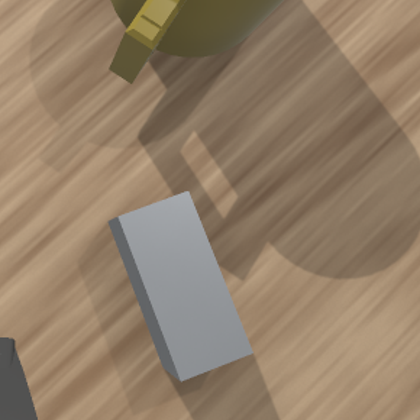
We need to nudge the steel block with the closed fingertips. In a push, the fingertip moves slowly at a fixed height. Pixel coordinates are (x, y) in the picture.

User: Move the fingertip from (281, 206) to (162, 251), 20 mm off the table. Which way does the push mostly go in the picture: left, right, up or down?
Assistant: left

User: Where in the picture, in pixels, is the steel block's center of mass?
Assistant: (175, 282)

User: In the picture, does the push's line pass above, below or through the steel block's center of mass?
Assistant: Above it

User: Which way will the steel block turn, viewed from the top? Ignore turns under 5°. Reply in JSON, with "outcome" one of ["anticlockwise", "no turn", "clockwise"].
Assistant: {"outcome": "anticlockwise"}
